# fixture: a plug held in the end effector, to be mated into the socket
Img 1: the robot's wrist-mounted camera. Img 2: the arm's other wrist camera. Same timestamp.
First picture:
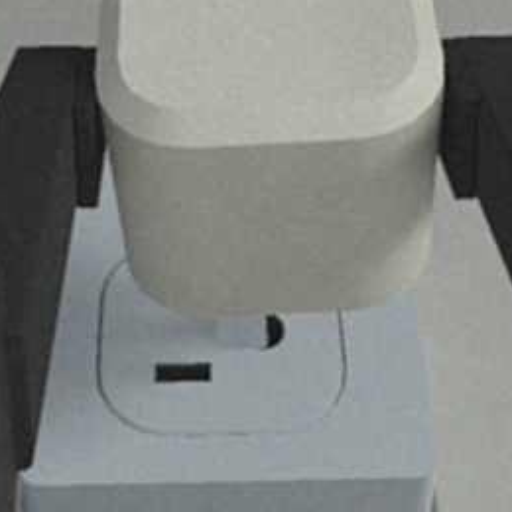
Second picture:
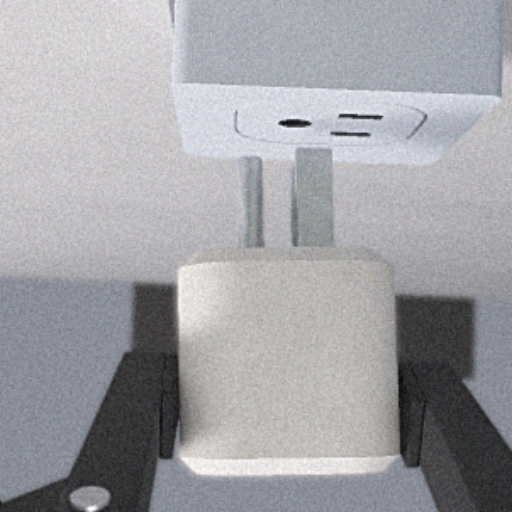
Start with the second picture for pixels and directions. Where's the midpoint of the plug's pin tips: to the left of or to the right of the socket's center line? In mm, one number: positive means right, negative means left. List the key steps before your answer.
Tip at [281, 157], socket at [327, 124]
Gap along the axis ≈ 6.4 mm
Pushed straight in, it lands at [282, 123]
Its miss has a component of 44.2 px left
Scale that way ≈ 5.5 px/mm
Offset = 44.2 / 5.5 = 8.0 mm
So: -8.0
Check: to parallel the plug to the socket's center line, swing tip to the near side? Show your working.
If it were straight, the plug would be seen about 78° from end-on
It's seen about 75° from end-on
Its tail end leans 78 - 75 = 3° to the near side, so its tip points to the far side
So: yes
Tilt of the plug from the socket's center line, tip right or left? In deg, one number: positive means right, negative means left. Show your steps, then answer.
Tip at [281, 157]
50 mm back along its center line: [287, 438]
If it were straight, that would be at [272, 437]
The difference has a component of 14.5 px right
At about 5.71 px/mm, that's 14.5 / 5.71 = 2.5 mm
Its tail end leans asin(2.5 / 50) = 3° that way, so its tip points left
So: -3
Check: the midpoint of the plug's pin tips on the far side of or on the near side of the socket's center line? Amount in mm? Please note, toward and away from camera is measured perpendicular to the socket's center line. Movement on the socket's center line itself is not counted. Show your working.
The second picture: tip at [281, 157], socket at [327, 124]
The first picture: tip at [279, 301], socket at [220, 331]
Let g be the gap along the axis, d the offset away from the second picture's camera, and s the offset to the right in the second picture
s ≈ -8.0 mm
In the second picture it looks 6.0 mm out along the axis: 0.97 g + 0.25 d + 0.01 s = 6.0
In the first picture it looks 3.8 mm out along the axis: 0.57 g + 0.82 d - 0.07 s = 3.8
Solving: g = 6.4 mm, d = -0.5 mm
So: near side, 0.5 mm
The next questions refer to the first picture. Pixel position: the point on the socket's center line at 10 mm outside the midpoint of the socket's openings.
[219, 286]
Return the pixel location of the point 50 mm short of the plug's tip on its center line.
[267, 49]
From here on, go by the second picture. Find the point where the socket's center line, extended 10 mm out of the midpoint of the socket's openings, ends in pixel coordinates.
[325, 179]
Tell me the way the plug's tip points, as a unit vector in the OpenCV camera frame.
[-0.01, -0.99, 0.14]
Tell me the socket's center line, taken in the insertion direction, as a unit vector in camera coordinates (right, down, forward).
[0.04, -1.00, 0.08]
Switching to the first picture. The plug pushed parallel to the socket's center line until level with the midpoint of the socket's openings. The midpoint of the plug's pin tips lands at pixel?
[278, 329]
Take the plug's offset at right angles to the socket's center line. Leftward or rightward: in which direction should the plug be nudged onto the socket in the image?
Leftward
